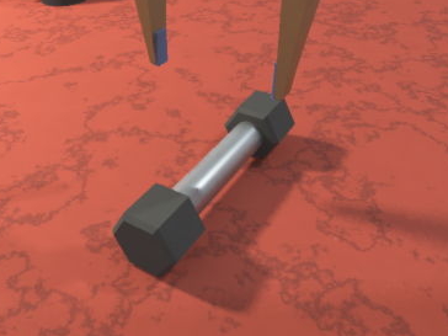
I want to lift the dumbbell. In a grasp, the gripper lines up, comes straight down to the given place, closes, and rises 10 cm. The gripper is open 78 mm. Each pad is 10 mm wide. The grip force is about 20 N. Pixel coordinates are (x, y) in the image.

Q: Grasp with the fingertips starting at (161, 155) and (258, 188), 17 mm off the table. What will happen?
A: It's held firmly, and lifts cleanly.
